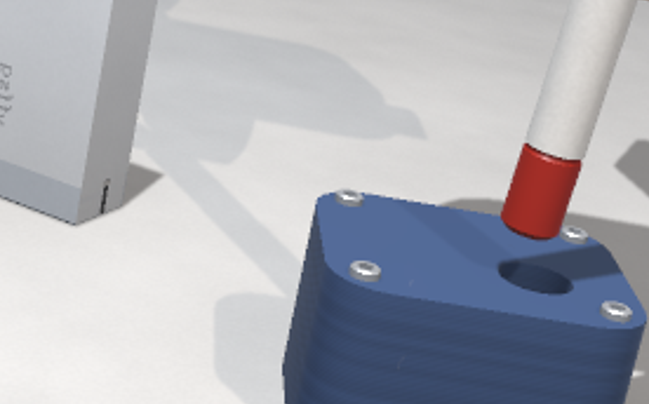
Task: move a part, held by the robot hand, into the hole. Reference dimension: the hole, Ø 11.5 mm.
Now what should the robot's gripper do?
Tilt the part's back end 4° left, pivoting on its lower end. Shift the part 2.8 mm right and 0.9 mm away from the camera. Then slide it straight in.
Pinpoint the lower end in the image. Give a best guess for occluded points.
(527, 230)
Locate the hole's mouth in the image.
(535, 278)
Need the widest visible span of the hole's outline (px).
77
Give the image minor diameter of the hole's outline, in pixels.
26
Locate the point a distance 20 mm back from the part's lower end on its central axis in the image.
(569, 105)
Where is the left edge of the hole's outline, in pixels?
(498, 268)
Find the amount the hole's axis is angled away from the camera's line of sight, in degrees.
70
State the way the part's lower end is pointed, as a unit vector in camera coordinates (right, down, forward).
[-0.27, 0.93, 0.27]
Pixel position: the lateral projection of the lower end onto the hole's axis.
(546, 233)
